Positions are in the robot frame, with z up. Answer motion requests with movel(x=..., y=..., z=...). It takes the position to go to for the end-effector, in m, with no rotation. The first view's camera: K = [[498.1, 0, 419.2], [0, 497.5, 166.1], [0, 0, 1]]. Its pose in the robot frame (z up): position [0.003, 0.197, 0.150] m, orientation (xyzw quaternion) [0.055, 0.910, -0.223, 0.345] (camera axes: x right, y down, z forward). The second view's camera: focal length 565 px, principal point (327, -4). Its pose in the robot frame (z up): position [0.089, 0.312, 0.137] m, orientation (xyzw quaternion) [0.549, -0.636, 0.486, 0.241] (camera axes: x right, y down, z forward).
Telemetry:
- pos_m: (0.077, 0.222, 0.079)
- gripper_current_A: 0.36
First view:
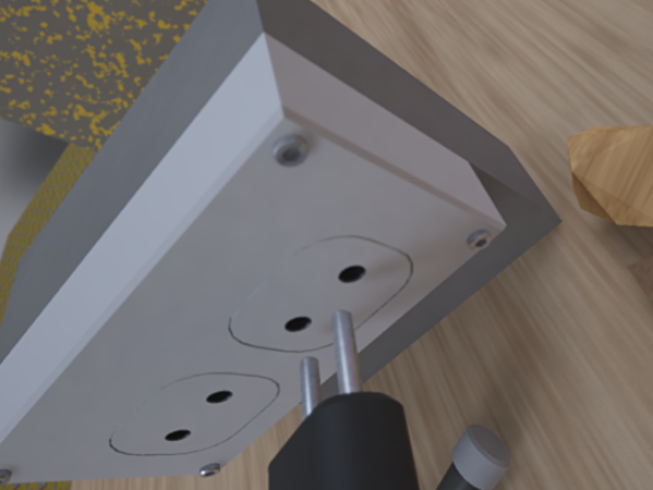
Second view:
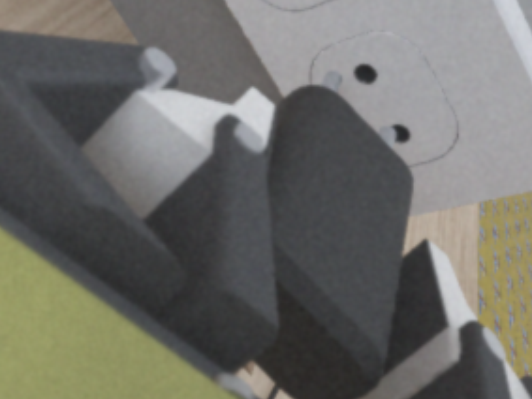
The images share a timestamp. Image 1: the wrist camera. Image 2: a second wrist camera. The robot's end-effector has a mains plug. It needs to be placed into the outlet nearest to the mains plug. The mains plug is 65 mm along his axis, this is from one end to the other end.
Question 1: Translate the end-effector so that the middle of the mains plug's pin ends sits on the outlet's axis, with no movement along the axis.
movel(x=0.073, y=0.220, z=0.081)
